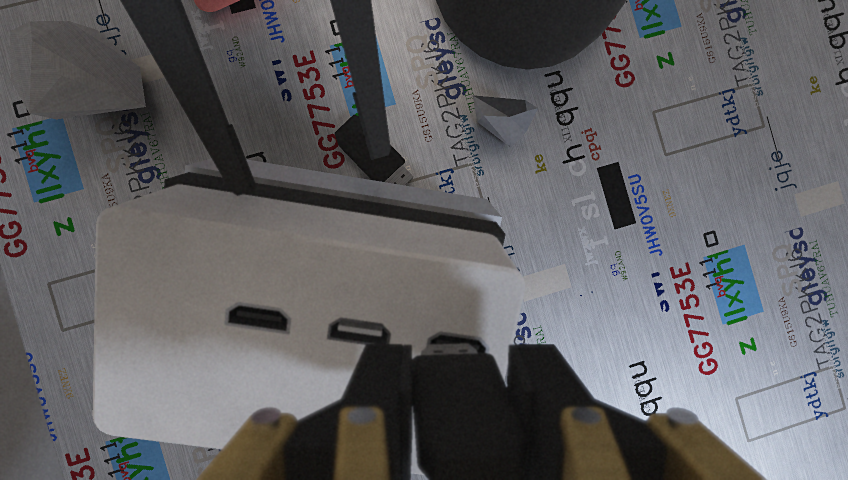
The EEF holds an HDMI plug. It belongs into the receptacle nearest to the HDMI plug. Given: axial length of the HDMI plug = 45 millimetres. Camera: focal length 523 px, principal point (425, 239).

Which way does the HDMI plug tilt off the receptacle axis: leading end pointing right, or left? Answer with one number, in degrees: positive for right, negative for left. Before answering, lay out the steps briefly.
Leading end at (448, 351)
30 mm back along its center line: (465, 421)
If it were straight, that would be at (459, 421)
The difference has a component of 5.5 px right
At about 5.06 px/mm, that's 5.5 / 5.06 = 1.1 mm
Its rear end leans asin(1.1 / 30) = 2° that way, so its leading end points left
=> -2
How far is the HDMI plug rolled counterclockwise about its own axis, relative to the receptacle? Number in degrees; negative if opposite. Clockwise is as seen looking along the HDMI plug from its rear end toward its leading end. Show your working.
Across its leading end, its midline runs from (420, 352) to (476, 350)
Matched to the receptacle, that would run from (421, 348) to (475, 355)
So it's rolled about 10° counterclockwise
=> 10
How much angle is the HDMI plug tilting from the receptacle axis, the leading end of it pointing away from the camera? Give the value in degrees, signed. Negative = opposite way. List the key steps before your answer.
If it were straight, the HDMI plug would be seen about 27° from end-on
It's seen about 28° from end-on
Its rear end leans 28 - 27 = 1° away from the camera, so its leading end points toward the camera
=> -1
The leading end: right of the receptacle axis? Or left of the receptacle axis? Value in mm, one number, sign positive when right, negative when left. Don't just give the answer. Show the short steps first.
Leading end at (448, 351), receptacle at (458, 346)
Gap along the axis ≈ 2.9 mm
Pushed straight in, it lands at (447, 346)
Its miss has a component of 10.3 px left
Scale that way ≈ 3.87 px/mm
Offset = 10.3 / 3.87 = 2.7 mm
=> -2.7
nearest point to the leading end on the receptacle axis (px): (459, 351)
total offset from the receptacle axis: 2.7 mm
